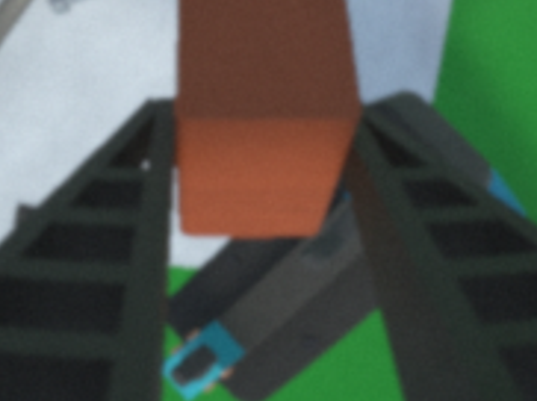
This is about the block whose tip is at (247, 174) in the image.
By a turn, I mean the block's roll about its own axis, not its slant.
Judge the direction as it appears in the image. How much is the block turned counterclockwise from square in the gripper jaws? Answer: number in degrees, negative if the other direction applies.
0.4
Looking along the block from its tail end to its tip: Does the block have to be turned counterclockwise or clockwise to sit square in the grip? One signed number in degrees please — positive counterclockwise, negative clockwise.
-0.4
